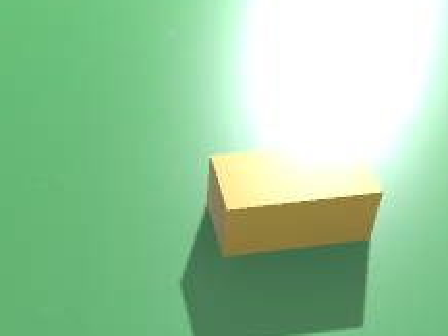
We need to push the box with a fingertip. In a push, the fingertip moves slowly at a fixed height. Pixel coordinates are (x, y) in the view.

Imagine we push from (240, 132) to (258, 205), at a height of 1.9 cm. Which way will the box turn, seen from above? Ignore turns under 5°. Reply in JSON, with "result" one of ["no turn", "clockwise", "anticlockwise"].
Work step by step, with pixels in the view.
In the view, it goes mostly down.
The center of mass is at (291, 197). Projected to the push's height, it's at (292, 188).
The push's line passes left of the center of mass.
Pushing down, left of the center of mass, turns it counterclockwise.
Answer: {"result": "anticlockwise"}
